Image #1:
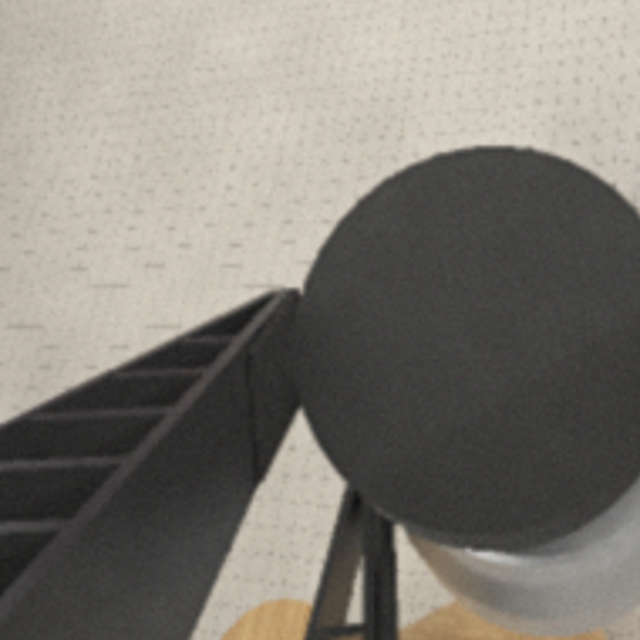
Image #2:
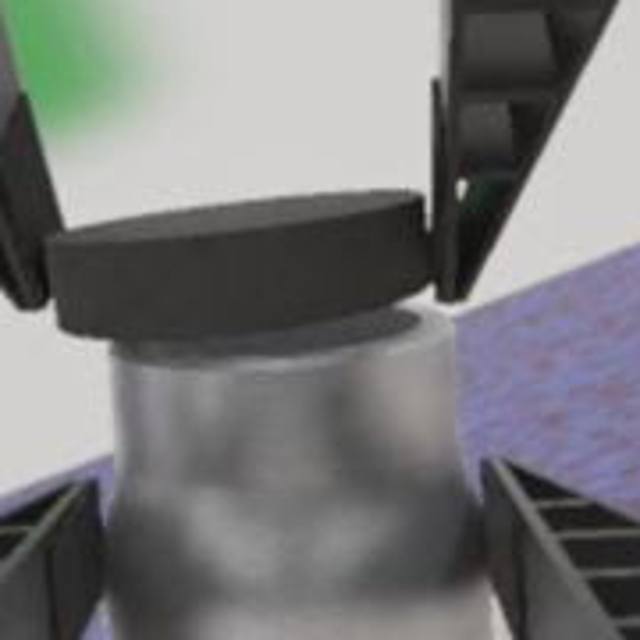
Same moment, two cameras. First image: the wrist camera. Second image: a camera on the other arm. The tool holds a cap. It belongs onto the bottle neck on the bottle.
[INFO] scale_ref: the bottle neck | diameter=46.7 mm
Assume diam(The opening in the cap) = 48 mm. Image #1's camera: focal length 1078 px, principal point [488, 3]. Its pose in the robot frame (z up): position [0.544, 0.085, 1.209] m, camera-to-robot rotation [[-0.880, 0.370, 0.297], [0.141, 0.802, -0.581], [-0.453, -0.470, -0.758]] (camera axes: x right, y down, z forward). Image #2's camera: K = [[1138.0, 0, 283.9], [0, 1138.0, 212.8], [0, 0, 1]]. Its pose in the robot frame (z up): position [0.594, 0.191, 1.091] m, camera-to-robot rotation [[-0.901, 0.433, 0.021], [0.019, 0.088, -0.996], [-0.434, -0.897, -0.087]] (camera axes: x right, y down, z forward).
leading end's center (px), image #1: [494, 349]
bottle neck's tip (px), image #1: [532, 383]
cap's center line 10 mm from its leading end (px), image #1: [484, 325]
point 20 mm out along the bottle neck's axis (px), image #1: [523, 335]
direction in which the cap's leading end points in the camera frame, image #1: [0.14, 0.57, 0.81]
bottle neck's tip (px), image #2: [280, 325]
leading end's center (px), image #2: [246, 300]
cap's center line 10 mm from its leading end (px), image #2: [237, 229]
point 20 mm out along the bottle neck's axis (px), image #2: [271, 177]
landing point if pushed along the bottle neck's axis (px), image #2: [247, 321]
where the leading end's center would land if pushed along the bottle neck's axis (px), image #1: [496, 355]

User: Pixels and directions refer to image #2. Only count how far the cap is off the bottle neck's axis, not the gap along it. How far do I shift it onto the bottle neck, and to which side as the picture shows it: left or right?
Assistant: 4.4 mm to the right

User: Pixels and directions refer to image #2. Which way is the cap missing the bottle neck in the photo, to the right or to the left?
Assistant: It's missing it to the left.

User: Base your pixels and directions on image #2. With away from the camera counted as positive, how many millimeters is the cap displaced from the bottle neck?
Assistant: 4.7 mm

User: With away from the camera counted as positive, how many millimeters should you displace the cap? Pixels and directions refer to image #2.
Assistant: -4.7 mm

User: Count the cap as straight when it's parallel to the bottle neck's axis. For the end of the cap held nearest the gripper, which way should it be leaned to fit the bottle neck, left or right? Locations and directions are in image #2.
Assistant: right

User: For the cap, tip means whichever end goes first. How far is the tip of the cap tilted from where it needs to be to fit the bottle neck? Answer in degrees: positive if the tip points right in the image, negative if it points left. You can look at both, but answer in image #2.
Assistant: +3°
